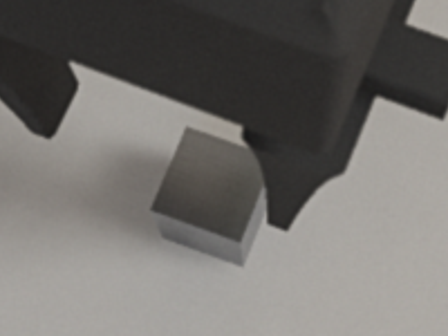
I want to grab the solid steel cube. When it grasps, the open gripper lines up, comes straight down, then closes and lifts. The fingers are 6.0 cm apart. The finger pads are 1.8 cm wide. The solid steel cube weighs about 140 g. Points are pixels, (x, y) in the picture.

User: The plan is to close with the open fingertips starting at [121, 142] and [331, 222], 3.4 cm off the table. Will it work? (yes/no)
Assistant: no
